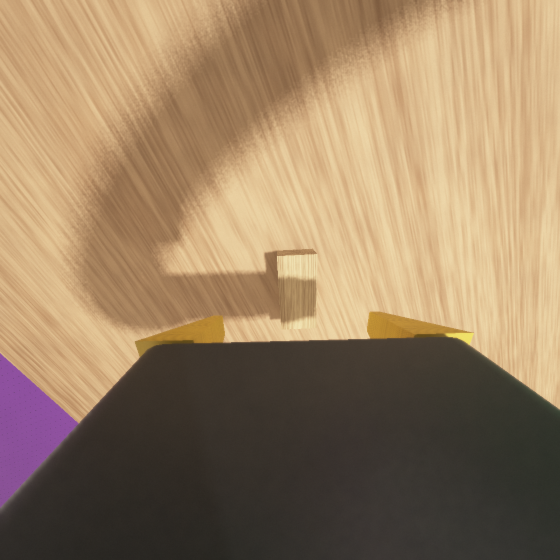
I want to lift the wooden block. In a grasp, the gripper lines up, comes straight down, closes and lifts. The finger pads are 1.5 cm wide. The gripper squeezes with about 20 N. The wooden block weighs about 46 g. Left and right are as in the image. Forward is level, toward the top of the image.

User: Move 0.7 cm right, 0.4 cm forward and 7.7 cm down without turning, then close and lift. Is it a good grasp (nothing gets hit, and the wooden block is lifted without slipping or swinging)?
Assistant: Yes.

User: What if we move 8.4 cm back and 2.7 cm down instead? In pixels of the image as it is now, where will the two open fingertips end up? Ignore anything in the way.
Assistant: [239, 384] and [343, 382]

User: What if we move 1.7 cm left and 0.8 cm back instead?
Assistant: [200, 334] and [341, 330]

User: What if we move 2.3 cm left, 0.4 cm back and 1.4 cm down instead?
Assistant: [198, 320] and [329, 316]

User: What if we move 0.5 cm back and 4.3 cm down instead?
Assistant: [236, 303] and [346, 300]
